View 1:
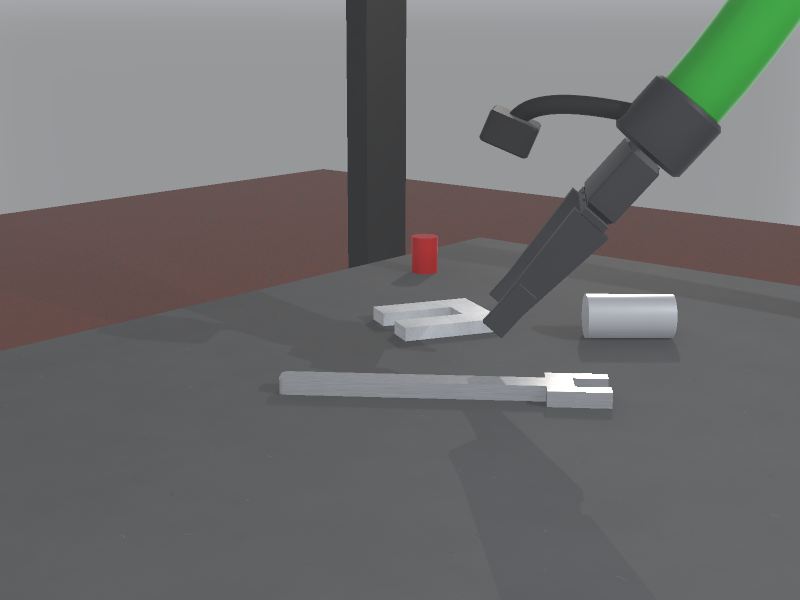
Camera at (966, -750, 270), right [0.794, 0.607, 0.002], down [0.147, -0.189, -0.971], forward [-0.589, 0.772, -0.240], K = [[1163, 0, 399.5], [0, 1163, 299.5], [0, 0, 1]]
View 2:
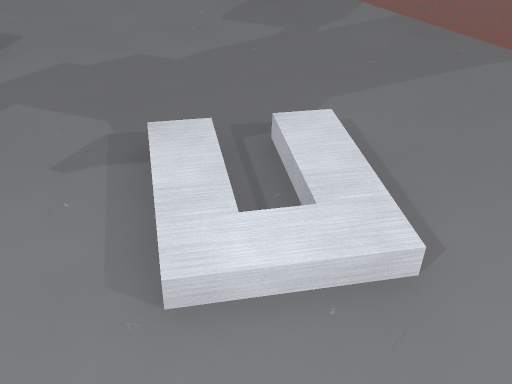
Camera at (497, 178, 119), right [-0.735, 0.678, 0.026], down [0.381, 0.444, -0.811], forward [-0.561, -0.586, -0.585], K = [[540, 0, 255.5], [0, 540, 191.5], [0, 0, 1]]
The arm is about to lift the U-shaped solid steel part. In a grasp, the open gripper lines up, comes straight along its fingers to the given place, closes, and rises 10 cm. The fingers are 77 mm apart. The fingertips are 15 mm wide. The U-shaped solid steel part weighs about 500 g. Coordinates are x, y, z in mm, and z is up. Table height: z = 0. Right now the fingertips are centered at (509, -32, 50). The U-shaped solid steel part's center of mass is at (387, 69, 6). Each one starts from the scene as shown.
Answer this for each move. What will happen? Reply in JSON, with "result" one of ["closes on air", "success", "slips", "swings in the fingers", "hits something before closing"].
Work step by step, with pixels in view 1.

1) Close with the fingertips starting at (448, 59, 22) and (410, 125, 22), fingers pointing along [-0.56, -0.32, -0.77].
Open fingertips: (492, 313) and (497, 292)
Their height above the table: 22 mm
Way in: clear.
Between the pads: nothing. They close 7 mm short of it.
Answer: {"result": "closes on air"}

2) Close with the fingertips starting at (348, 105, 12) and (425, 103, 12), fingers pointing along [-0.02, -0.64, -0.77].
Open fingertips: (429, 297) and (498, 310)
Their height above the table: 12 mm
Way in: clear.
The fingers overlap it by 6 mm from their tips.
They meet a corner or a slope.
That's too steep for friction to hold.
Answer: {"result": "slips"}
